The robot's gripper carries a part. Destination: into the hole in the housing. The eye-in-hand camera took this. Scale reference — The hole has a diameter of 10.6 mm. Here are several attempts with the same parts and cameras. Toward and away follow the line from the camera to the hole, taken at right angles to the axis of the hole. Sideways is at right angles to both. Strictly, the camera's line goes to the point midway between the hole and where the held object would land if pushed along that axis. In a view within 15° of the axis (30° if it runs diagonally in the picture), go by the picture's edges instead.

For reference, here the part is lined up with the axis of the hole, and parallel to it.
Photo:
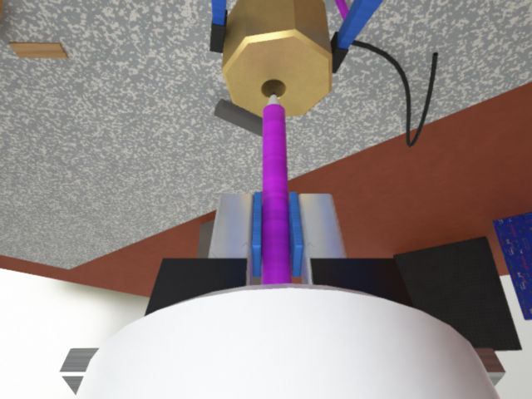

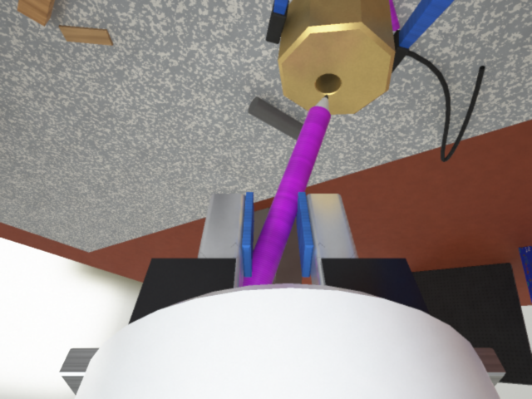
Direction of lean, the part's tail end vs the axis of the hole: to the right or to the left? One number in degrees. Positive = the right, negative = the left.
-13.8
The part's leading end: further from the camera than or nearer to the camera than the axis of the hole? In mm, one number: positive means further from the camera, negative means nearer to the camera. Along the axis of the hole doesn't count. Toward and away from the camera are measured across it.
+2
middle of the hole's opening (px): (328, 84)

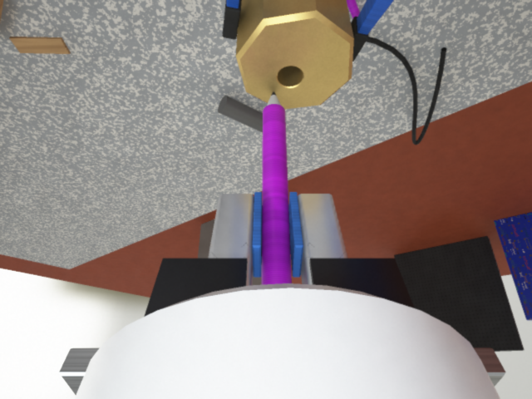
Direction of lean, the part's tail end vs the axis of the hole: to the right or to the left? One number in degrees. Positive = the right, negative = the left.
0.0
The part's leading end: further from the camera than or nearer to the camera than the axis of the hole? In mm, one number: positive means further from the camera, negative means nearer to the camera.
+8
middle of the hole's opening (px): (290, 77)

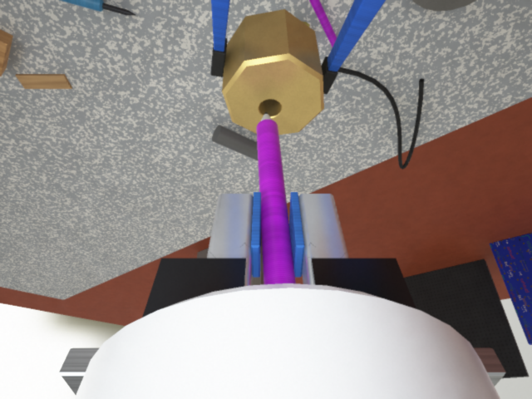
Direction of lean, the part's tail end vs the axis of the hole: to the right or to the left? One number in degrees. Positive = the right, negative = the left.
+1.8
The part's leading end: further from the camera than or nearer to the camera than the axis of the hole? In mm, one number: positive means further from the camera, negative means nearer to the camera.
-2
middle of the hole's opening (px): (270, 108)

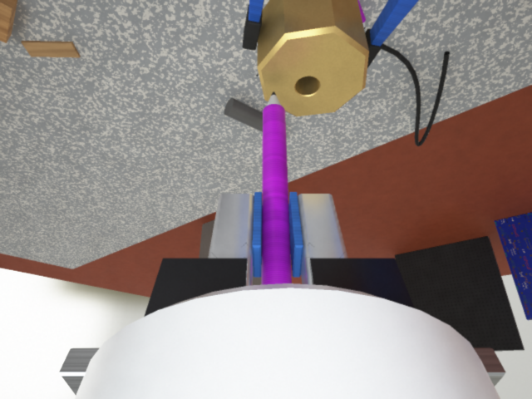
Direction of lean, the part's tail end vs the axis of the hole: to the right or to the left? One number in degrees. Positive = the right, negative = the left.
0.0
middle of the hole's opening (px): (307, 86)

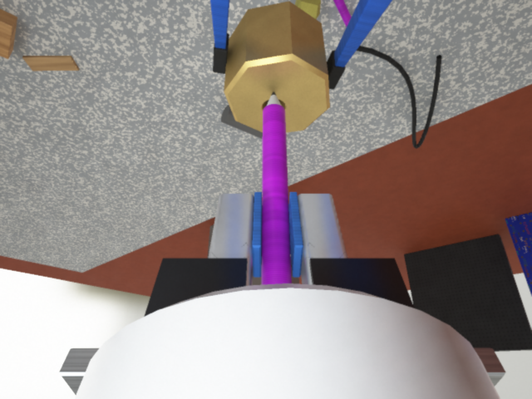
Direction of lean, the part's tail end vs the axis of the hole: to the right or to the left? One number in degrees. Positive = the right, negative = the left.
0.0
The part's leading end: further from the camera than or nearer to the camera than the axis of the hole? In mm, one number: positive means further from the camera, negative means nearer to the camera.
-9
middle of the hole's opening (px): (273, 108)

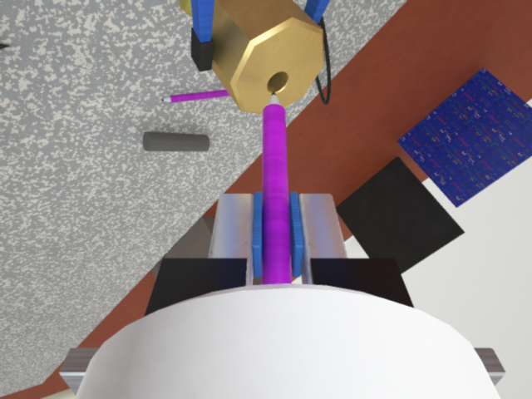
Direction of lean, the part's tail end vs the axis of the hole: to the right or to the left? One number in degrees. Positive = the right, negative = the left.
-25.0
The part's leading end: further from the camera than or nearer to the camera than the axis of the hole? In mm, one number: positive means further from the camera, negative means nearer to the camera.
-4
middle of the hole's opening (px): (278, 82)

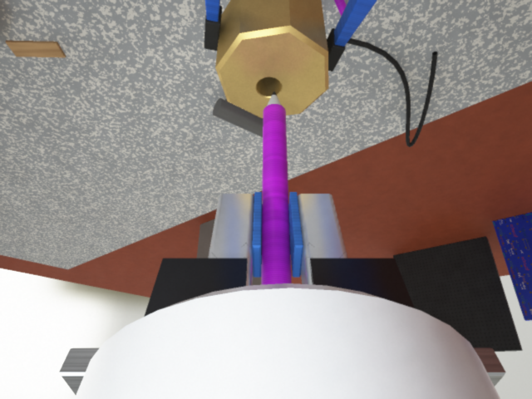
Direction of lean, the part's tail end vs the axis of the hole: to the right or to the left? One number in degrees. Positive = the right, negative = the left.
-0.1
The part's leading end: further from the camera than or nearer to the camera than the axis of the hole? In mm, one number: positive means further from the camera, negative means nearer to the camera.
+2
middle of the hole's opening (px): (269, 87)
